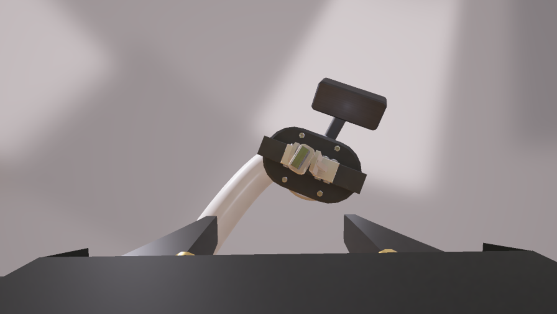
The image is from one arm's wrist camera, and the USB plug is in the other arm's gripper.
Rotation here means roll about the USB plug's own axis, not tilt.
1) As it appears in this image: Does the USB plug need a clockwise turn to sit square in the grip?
No
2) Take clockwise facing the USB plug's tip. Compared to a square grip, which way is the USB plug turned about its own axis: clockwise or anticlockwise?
Clockwise
